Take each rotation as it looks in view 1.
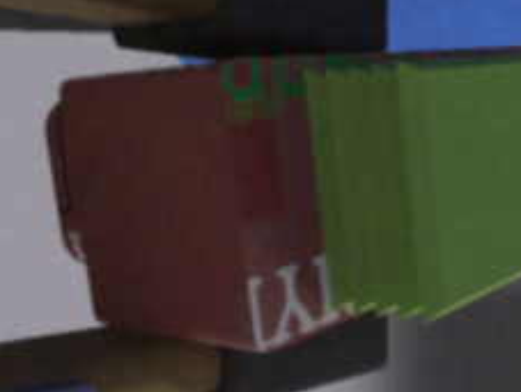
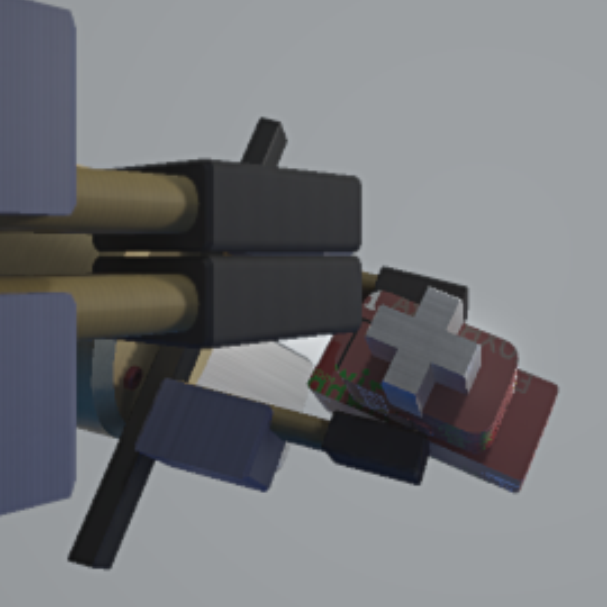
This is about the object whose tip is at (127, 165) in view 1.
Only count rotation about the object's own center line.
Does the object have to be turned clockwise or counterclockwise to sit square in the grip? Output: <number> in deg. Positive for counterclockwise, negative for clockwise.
-8.9
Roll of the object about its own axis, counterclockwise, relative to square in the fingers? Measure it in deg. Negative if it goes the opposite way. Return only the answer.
8.9
